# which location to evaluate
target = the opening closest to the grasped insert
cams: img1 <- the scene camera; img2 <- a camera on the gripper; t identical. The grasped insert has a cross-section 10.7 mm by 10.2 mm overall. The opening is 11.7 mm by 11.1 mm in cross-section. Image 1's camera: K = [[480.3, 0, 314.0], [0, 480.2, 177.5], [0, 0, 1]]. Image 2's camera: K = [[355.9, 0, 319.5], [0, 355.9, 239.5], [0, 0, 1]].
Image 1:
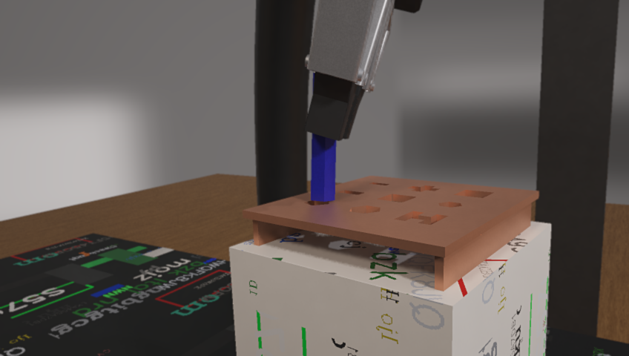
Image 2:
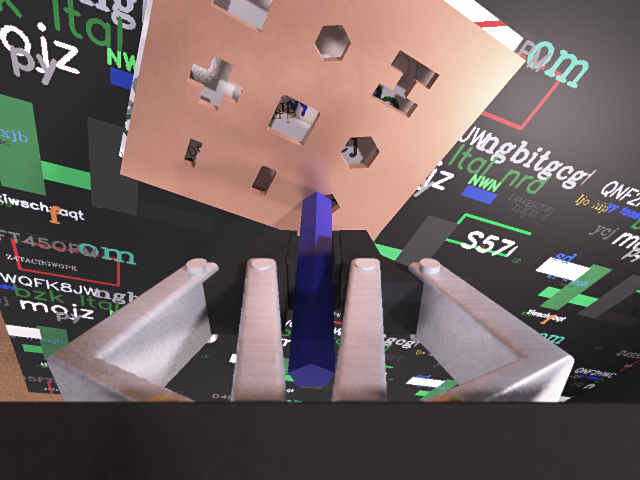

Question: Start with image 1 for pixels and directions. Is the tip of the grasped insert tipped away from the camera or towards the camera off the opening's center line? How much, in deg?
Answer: towards, 4°
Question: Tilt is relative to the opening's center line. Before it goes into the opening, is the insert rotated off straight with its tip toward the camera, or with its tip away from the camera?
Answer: It's rotated with its tip toward the camera.
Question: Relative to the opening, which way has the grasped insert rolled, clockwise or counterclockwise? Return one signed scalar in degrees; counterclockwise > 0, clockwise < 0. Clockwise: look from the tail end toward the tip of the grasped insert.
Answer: 29
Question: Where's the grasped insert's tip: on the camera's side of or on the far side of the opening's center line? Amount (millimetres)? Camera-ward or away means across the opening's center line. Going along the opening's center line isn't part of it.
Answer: far side, 2.5 mm
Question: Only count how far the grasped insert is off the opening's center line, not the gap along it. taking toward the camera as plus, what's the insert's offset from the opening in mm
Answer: -2.5 mm
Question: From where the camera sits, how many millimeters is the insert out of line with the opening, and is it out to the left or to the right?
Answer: 2.1 mm, to the right
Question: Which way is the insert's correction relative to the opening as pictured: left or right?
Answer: Left
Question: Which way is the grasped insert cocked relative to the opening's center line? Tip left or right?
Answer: left
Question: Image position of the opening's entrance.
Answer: (317, 202)
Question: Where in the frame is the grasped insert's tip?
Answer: (322, 199)
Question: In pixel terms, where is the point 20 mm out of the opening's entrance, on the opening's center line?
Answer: (315, 157)
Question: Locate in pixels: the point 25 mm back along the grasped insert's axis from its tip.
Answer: (323, 142)
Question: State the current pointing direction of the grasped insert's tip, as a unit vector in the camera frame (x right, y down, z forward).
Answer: [-0.02, 0.99, 0.10]
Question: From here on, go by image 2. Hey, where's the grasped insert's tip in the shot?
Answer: (317, 203)
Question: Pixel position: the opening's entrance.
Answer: (324, 205)
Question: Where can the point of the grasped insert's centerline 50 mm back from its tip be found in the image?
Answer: (313, 311)
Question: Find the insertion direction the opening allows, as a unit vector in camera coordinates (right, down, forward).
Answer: [-0.06, -0.68, 0.73]
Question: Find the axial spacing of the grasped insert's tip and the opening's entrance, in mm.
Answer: 0.6 mm
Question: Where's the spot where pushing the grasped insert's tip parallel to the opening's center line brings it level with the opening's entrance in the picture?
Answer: (317, 202)
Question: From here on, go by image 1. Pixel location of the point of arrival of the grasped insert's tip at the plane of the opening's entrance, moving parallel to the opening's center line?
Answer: (322, 201)
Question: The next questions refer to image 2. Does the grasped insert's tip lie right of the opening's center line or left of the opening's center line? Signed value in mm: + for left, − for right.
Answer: 2.7
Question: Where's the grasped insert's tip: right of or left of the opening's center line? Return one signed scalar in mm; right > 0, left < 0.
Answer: -2.7
